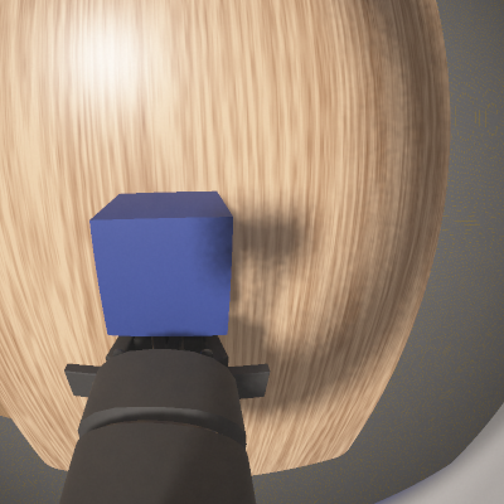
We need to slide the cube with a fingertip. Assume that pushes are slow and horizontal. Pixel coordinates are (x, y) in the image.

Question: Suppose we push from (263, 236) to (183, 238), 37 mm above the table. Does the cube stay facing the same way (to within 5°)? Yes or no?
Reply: No

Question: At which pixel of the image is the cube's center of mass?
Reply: (166, 257)

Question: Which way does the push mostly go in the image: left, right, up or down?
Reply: left
